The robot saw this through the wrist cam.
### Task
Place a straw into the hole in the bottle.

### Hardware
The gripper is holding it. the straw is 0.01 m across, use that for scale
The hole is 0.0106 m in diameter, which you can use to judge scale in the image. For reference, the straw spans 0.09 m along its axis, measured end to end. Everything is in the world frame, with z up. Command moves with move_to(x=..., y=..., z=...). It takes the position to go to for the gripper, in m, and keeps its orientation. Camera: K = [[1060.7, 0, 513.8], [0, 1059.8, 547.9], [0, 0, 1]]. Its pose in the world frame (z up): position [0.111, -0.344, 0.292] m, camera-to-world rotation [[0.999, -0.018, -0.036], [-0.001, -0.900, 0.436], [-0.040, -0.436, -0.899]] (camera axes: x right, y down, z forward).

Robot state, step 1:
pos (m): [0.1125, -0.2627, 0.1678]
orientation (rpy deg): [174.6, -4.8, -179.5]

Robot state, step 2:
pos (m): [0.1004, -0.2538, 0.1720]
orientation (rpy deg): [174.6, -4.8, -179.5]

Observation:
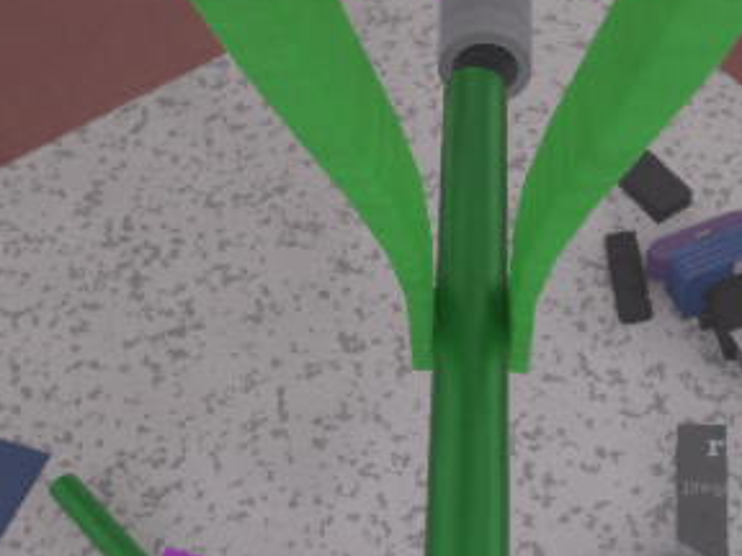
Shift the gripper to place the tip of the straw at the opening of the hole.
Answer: move_to(x=0.1018, y=-0.2483, z=0.1720)
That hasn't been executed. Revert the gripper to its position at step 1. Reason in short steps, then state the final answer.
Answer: Now at [0.1004, -0.2538, 0.1720]
Move by [0.0121, -0.0089, -0.0042]
x: 0.1004 + 0.0121 = 0.1125
y: -0.2538 - 0.0089 = -0.2627
z: 0.1720 - 0.0042 = 0.1678
So: move_to(x=0.1125, y=-0.2627, z=0.1678)
